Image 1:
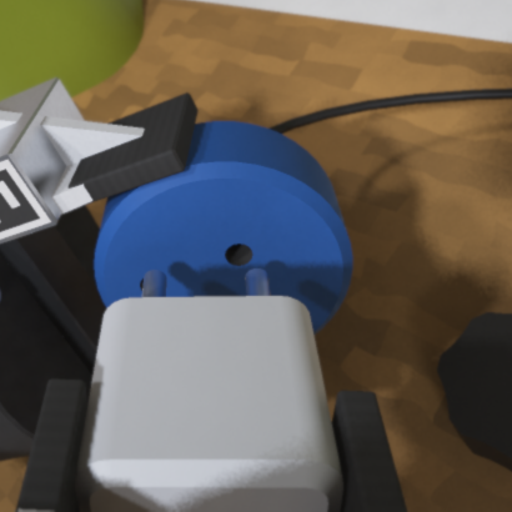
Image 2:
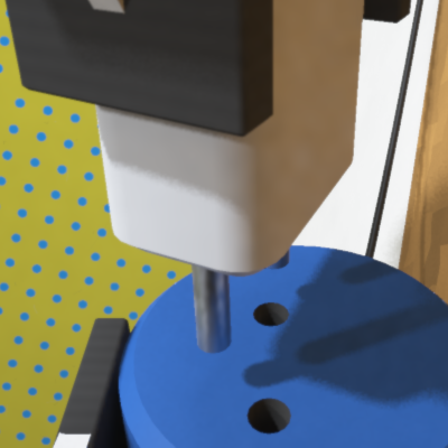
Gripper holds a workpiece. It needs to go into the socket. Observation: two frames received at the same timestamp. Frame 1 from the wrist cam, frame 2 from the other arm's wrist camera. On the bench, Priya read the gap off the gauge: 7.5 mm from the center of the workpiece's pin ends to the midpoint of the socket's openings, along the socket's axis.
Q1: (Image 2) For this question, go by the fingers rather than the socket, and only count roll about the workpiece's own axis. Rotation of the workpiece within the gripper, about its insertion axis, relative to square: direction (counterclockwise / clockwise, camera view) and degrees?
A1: counterclockwise, 3°

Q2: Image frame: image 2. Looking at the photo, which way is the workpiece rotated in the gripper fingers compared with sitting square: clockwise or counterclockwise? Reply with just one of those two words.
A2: counterclockwise

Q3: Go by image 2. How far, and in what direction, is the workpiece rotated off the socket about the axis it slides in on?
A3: 23 degrees clockwise

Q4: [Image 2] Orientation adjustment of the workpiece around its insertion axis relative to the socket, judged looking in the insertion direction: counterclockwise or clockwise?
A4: counterclockwise

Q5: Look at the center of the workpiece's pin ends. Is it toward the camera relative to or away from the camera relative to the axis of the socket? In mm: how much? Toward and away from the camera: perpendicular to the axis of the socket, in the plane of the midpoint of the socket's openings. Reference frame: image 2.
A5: 3.9 mm away

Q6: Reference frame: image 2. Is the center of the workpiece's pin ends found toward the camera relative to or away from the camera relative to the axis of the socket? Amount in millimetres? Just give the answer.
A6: 3.9 mm away

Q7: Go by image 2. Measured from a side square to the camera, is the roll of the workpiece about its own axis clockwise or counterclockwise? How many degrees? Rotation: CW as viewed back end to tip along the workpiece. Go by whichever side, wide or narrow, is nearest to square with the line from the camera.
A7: 27 degrees clockwise
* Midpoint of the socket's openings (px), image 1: (195, 270)
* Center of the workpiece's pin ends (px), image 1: (205, 276)
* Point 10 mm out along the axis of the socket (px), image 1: (194, 303)
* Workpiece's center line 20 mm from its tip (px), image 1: (206, 353)
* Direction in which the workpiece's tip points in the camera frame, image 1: [0.03, -0.53, 0.85]
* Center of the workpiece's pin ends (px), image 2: (247, 299)
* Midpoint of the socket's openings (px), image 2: (270, 359)
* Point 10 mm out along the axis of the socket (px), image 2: (270, 303)
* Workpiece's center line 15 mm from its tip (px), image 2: (245, 207)
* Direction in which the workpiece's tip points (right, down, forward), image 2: [0.00, 0.89, 0.45]
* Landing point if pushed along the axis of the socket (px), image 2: (248, 340)
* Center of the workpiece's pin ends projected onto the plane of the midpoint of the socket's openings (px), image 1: (205, 252)
